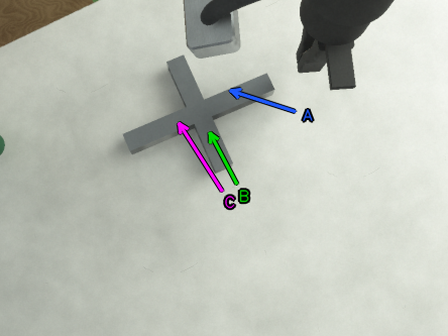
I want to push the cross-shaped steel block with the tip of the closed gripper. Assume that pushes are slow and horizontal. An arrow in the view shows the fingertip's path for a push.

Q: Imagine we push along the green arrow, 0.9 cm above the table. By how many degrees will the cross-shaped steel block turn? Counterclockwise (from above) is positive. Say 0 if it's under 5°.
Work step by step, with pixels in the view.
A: The push goes from (236, 183) to (210, 133).
In the view, it goes mostly up.
The center of mass is at (199, 114).
The push's line passes through the center of mass.
Pushing up, through the center of mass, slides it with almost no turn.
Answer: 0
